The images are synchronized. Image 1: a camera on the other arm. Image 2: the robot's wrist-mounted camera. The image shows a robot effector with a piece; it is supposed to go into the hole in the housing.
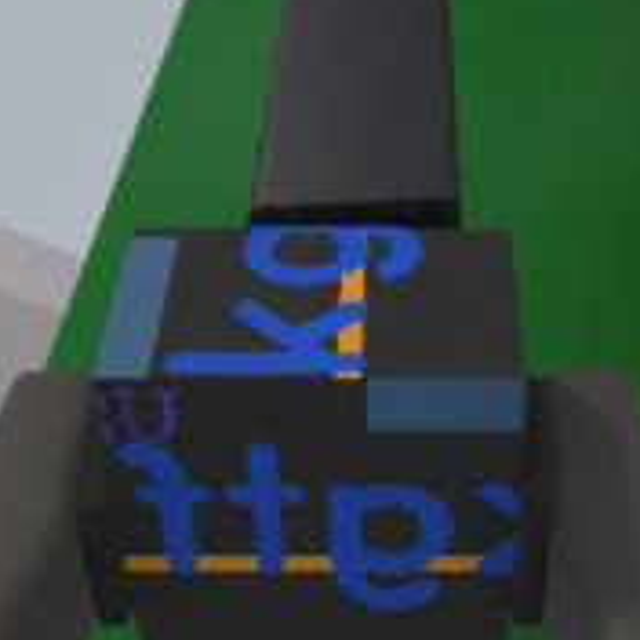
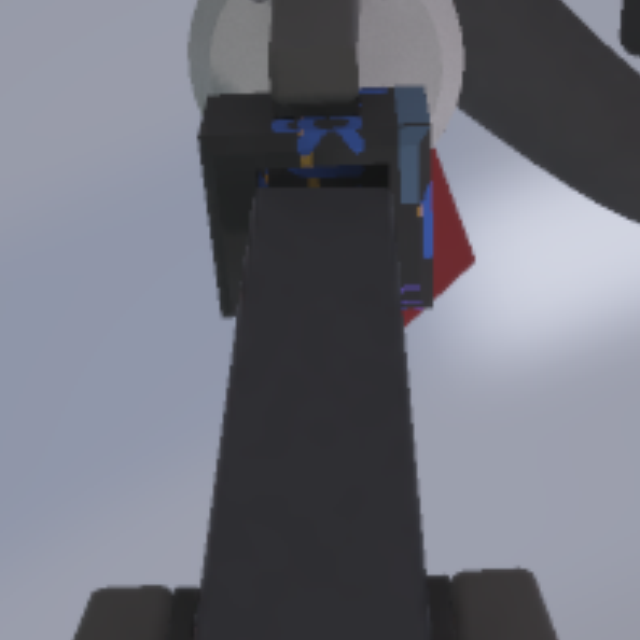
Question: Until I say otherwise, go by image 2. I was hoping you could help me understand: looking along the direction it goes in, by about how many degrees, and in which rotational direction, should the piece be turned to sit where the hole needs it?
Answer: 3° counterclockwise
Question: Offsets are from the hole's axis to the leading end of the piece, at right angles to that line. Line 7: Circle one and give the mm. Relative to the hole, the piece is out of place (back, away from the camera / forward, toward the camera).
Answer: Forward, toward the camera, 2.0 mm
